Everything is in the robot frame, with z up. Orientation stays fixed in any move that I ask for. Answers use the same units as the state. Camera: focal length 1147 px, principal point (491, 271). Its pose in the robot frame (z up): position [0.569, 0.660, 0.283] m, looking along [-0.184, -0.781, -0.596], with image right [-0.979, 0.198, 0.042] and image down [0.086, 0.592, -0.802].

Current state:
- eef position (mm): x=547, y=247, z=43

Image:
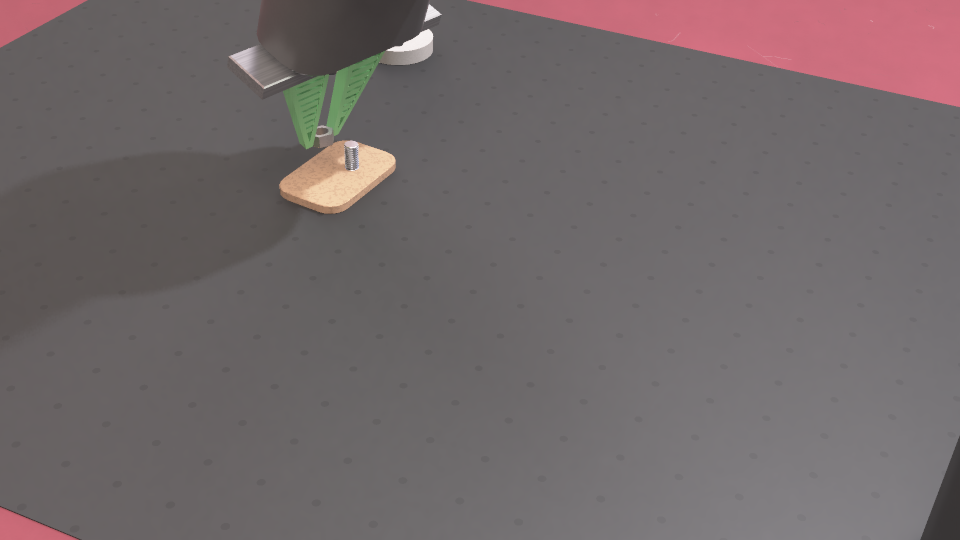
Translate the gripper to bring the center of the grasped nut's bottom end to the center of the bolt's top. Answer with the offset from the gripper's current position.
x=-12, y=2, z=-1

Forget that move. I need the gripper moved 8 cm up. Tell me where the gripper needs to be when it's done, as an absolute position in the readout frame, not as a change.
x=547, y=247, z=123
